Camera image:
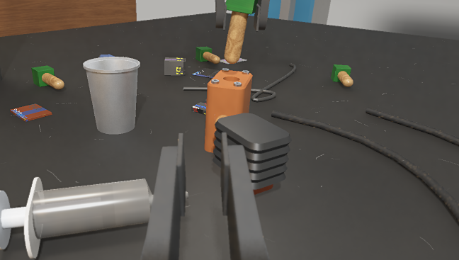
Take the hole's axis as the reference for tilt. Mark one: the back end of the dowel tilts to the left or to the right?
right
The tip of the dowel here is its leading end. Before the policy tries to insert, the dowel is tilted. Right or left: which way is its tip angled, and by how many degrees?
Left, 6 degrees
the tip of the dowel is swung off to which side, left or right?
left
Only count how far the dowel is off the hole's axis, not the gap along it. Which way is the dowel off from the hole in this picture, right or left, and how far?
Left, 1.4 mm
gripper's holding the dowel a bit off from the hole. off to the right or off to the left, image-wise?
to the left
